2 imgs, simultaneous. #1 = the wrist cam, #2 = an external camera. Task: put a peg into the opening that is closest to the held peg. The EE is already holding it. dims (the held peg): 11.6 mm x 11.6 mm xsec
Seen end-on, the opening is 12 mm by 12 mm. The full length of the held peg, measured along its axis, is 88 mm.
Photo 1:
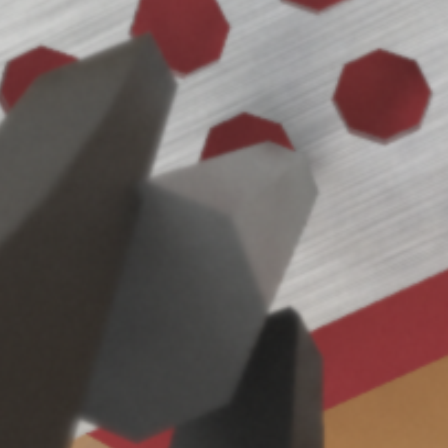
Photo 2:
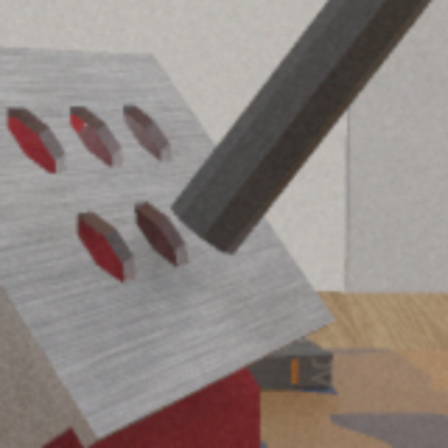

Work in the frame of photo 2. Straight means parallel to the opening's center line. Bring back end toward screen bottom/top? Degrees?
Toward screen bottom, 14.7°
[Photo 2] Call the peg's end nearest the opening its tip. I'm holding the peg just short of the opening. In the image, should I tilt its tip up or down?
Up
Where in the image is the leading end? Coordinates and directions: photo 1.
(268, 192)
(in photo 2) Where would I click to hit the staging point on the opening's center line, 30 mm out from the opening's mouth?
(307, 120)
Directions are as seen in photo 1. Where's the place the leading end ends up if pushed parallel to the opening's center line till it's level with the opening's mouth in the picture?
(272, 176)
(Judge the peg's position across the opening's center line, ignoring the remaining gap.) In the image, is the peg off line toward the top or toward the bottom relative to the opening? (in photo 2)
Toward the bottom
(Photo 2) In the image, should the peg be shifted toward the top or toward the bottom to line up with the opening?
Toward the top
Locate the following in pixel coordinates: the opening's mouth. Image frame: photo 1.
(248, 160)
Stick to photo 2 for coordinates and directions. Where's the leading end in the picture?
(201, 231)
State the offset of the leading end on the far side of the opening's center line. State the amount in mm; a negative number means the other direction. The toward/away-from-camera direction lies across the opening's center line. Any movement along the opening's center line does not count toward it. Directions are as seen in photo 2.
1.2
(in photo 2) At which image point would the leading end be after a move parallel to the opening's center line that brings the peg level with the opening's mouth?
(177, 249)
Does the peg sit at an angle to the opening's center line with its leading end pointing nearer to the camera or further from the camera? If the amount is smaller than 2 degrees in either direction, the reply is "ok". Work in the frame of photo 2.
nearer
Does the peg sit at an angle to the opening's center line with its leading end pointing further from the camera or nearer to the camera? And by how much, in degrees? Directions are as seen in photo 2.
12.3 degrees nearer
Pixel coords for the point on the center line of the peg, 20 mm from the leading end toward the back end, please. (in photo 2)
(279, 130)
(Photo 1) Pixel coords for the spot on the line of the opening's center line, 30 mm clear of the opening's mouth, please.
(216, 267)
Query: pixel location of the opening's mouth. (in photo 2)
(161, 233)
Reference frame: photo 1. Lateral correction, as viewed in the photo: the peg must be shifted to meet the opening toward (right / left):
Left
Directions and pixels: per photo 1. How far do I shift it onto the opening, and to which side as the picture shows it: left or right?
3.5 mm to the left
